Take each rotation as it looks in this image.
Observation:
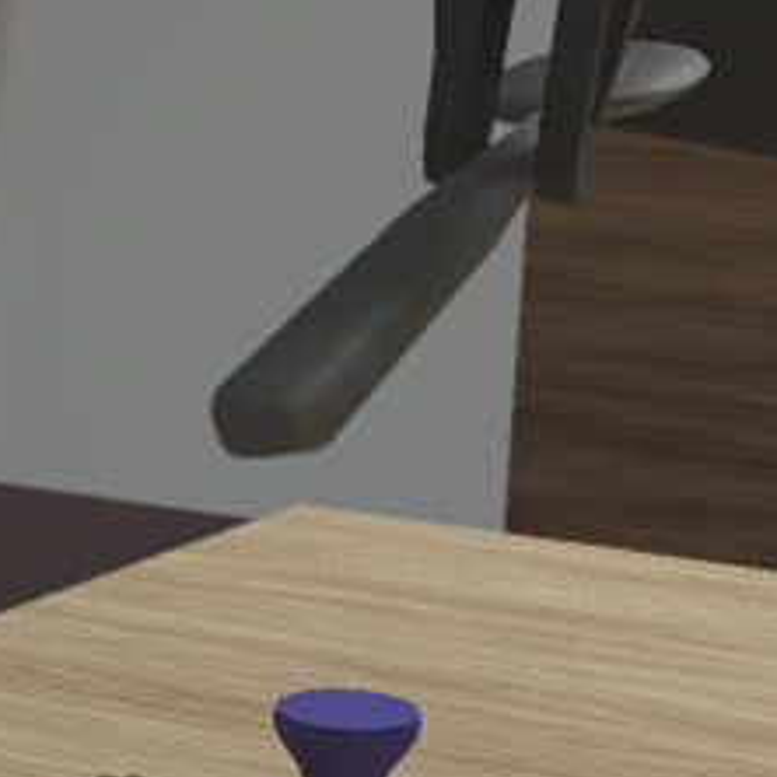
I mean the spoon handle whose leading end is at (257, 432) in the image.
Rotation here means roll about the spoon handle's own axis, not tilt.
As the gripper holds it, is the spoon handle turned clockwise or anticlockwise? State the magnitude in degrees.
13° anticlockwise
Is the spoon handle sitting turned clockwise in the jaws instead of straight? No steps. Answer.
No
